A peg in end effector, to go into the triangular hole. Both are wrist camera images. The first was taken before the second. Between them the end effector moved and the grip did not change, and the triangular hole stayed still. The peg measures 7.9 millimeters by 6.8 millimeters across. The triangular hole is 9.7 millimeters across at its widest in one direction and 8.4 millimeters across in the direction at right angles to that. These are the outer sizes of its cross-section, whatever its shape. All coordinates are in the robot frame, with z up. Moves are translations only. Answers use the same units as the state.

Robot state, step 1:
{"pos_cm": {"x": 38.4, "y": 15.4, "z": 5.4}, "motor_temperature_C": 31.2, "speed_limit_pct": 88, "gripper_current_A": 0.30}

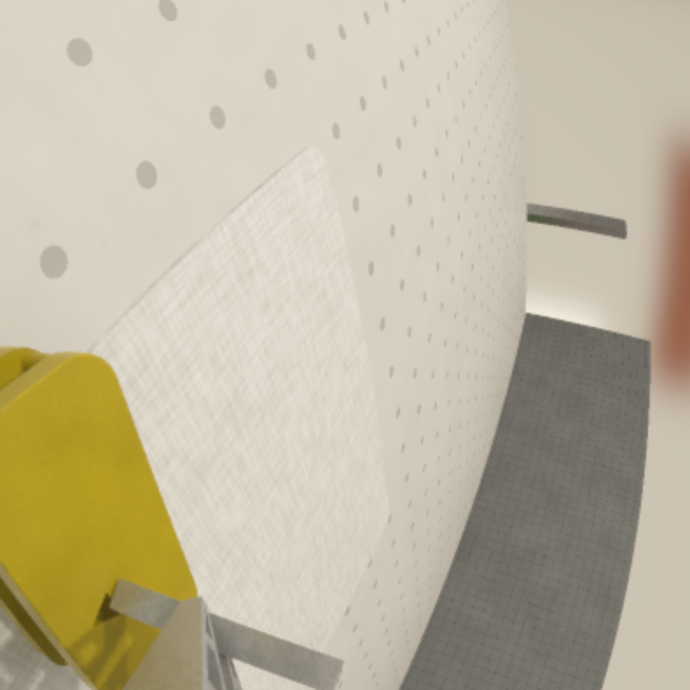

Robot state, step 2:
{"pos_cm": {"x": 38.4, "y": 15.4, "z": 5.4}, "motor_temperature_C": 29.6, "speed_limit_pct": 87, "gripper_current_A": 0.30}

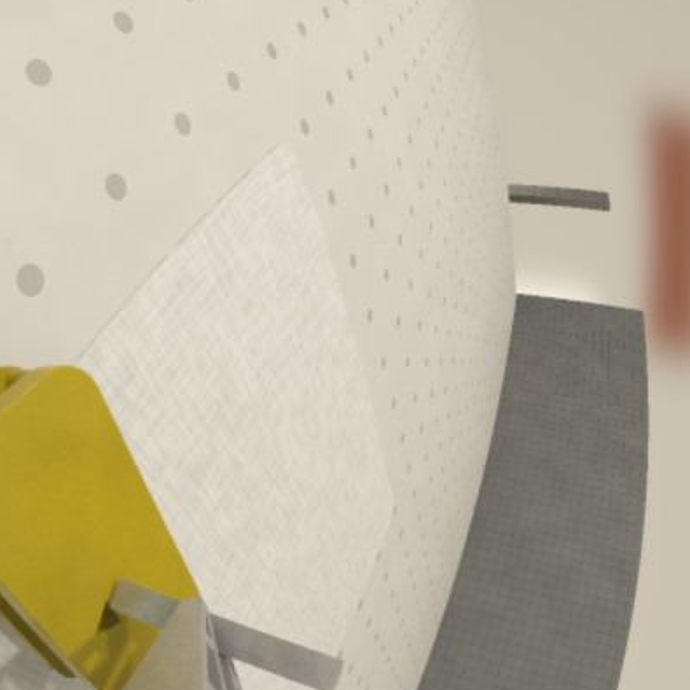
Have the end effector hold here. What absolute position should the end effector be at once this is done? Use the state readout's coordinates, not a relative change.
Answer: {"x": 38.4, "y": 15.4, "z": 5.4}
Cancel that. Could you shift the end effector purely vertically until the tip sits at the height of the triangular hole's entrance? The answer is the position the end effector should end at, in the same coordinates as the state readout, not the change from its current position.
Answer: {"x": 38.4, "y": 15.4, "z": 5.3}
